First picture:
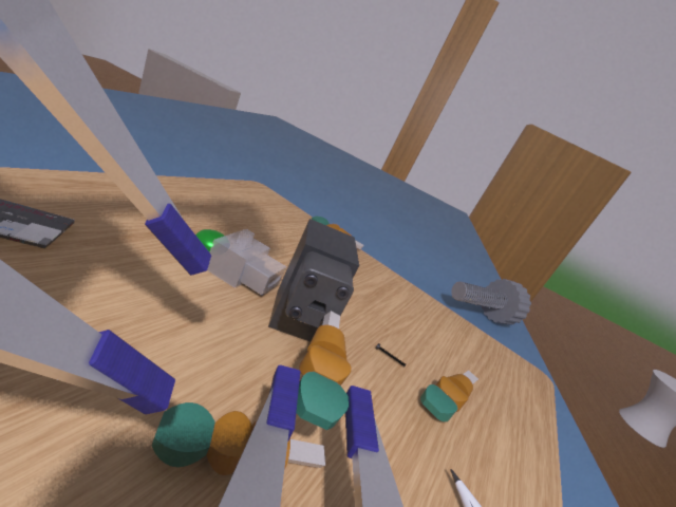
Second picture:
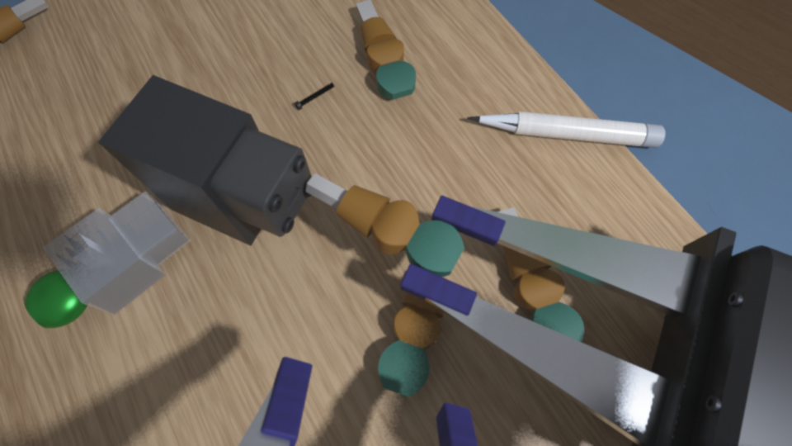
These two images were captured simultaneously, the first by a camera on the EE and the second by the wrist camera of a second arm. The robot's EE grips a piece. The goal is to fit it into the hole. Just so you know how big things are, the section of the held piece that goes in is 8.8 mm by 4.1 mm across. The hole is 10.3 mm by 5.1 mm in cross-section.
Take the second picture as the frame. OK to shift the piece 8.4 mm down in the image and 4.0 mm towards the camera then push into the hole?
Not yet. Swing the piece's back end 6° up in the image, pivoting on its tip. Roll it 4° counterclockwise, as seen from its back end. Then make that move, and slide it straight in.

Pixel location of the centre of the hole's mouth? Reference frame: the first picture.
[318, 306]

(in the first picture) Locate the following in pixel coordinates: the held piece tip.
[333, 316]

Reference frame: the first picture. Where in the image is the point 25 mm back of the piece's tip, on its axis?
[328, 346]

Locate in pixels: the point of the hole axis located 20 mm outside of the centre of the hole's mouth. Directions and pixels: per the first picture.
[317, 328]

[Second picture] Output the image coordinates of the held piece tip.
[311, 180]

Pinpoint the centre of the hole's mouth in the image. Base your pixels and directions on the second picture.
[293, 196]

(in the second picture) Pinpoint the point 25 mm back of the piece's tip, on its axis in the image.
[364, 210]

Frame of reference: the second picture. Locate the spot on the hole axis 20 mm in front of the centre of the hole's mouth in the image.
[339, 215]

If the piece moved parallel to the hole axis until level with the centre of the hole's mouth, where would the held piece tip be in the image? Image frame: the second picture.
[305, 178]

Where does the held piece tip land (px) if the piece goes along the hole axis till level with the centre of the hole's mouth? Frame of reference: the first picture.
[333, 313]

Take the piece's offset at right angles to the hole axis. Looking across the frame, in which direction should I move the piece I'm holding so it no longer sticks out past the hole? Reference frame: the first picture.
To the left.

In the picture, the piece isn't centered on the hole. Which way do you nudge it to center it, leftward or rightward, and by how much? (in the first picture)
Leftward, 8.2 mm
